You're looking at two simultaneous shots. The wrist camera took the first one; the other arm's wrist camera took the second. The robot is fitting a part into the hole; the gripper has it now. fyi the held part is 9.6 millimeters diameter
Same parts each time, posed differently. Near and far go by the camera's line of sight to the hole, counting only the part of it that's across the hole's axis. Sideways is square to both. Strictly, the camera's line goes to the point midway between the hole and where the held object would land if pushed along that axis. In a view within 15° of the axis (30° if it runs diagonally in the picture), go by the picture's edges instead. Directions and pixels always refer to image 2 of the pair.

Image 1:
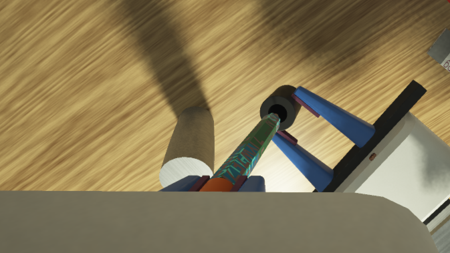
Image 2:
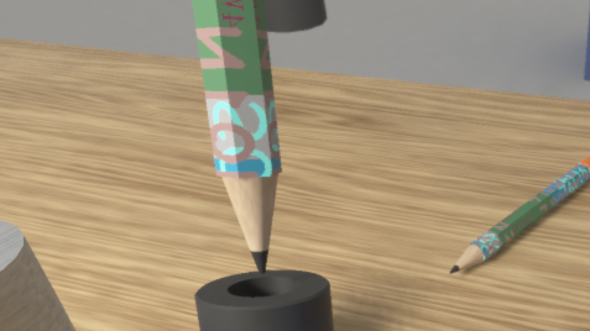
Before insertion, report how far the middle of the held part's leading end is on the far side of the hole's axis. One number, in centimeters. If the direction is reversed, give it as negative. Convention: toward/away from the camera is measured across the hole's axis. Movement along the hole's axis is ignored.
0.0

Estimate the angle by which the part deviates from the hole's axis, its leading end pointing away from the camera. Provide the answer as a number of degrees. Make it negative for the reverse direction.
0

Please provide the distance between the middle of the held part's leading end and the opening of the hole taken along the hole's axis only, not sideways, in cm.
0.2 cm

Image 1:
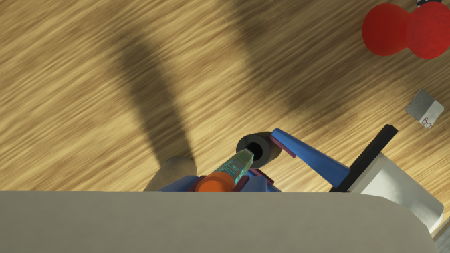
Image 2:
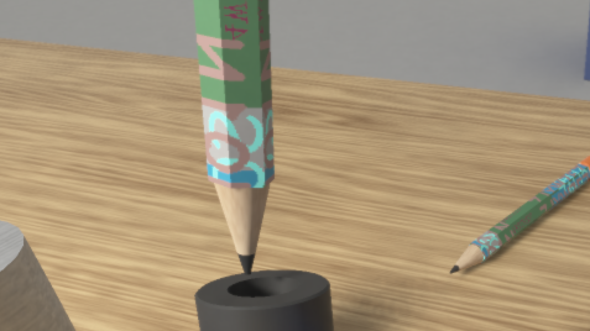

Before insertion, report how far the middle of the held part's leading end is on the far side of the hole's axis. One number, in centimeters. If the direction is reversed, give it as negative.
+0.2

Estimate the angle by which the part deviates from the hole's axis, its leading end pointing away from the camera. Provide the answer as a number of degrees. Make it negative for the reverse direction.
+9

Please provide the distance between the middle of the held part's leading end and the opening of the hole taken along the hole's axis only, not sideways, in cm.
0.2 cm
